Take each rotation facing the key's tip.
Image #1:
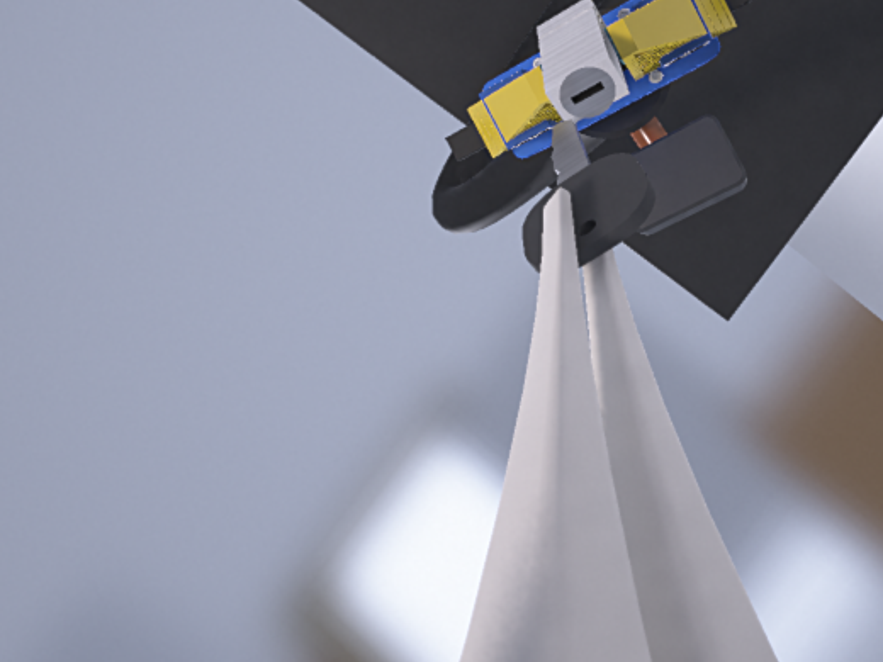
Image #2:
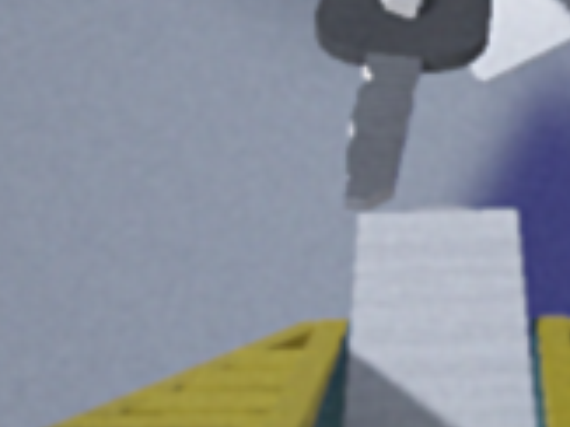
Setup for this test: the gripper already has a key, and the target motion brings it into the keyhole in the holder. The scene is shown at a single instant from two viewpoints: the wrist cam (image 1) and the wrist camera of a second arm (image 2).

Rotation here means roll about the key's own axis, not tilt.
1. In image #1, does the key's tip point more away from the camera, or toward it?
away
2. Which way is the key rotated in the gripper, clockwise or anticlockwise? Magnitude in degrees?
anticlockwise, 21.7°
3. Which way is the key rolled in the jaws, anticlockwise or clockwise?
anticlockwise
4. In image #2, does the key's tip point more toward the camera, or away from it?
toward
